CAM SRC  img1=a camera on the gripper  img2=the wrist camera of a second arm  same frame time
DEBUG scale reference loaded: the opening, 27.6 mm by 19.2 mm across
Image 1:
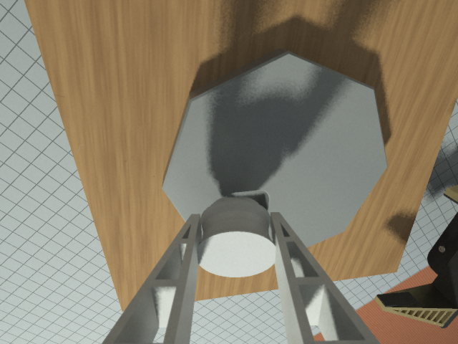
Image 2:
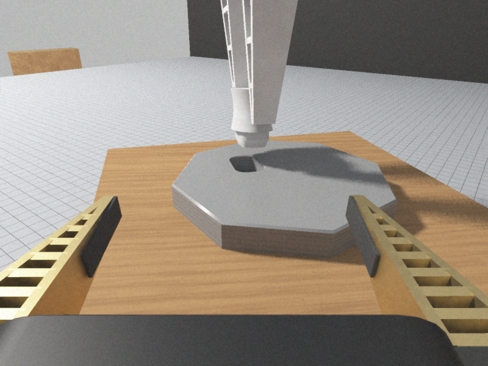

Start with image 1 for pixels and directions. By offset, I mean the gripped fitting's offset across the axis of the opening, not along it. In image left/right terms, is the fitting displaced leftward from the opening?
Yes

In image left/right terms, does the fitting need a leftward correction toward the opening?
No

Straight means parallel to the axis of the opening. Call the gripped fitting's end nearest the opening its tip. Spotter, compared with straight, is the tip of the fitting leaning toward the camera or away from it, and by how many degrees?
Away from the camera, 4°

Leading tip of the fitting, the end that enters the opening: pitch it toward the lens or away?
Toward the lens

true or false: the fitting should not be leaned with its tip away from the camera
true

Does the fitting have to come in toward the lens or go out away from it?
out

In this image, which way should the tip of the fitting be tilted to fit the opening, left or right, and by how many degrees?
Left, 8 degrees

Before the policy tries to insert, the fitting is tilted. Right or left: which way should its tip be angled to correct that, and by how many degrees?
Left, 8 degrees

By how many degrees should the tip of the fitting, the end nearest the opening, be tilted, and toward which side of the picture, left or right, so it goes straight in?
8° to the left
